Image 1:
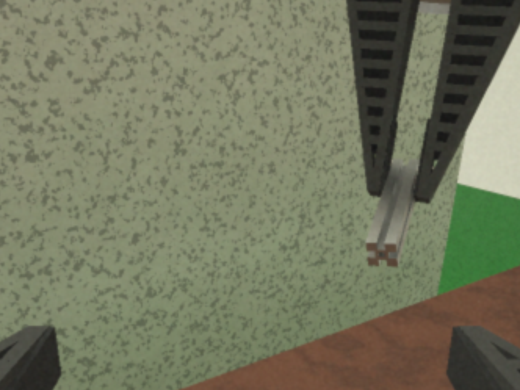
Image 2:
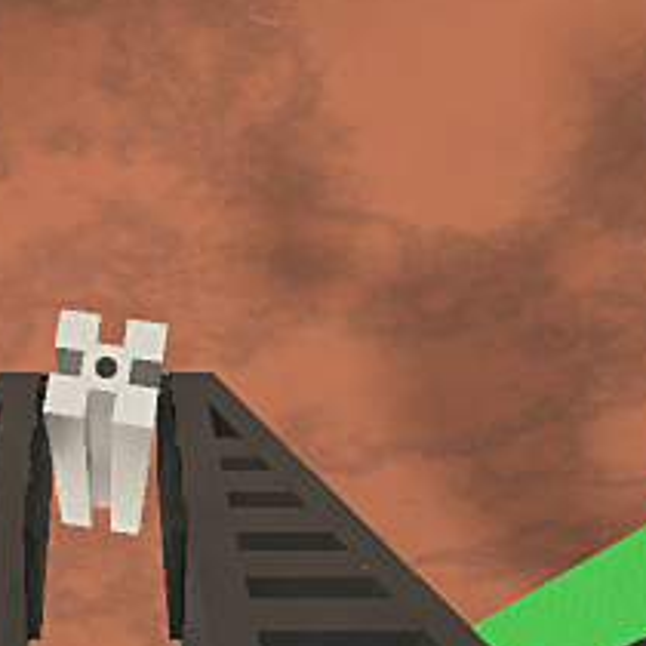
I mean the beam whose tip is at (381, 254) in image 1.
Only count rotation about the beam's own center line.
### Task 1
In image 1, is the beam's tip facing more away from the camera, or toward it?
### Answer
Toward

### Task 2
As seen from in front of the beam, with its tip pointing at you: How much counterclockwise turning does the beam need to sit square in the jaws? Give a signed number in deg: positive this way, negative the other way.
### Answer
-9

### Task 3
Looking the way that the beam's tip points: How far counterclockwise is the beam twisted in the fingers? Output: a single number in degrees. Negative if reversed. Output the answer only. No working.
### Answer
-9

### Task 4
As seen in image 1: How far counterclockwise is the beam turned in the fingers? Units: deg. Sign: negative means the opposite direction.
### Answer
9
